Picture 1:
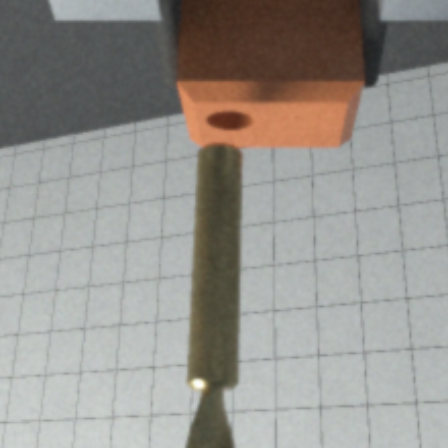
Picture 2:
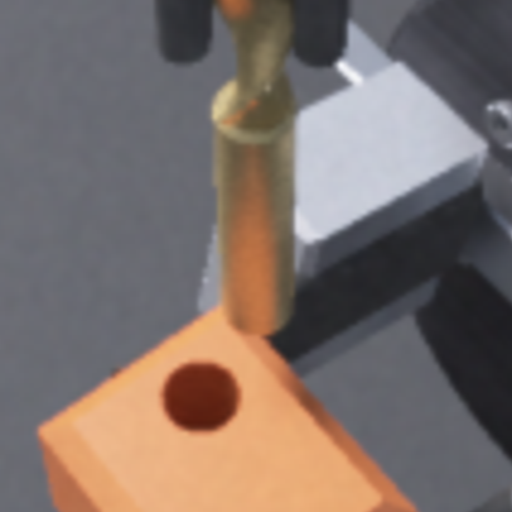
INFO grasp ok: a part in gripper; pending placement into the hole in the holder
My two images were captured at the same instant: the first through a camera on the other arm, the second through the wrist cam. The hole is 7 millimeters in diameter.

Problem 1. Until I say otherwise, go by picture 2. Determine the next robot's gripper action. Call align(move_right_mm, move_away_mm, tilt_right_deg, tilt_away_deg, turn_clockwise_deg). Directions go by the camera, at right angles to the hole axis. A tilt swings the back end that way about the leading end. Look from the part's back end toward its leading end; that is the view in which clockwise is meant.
align(-5.0, -4.7, 0, 0, 0)
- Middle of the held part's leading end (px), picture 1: (220, 149)
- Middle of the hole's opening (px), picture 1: (229, 120)
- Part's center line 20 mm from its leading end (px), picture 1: (215, 299)
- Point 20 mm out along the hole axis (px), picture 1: (226, 255)
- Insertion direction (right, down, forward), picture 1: [0.00, -0.87, 0.49]
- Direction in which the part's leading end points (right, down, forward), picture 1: [0.00, -0.87, 0.49]
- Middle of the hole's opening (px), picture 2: (200, 396)
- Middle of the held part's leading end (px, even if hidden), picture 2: (256, 307)
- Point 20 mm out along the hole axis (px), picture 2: (194, 282)
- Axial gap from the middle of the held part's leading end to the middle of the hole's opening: 7.3 mm
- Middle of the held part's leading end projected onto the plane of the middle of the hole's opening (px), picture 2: (256, 347)
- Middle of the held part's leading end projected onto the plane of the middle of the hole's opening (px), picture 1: (222, 101)
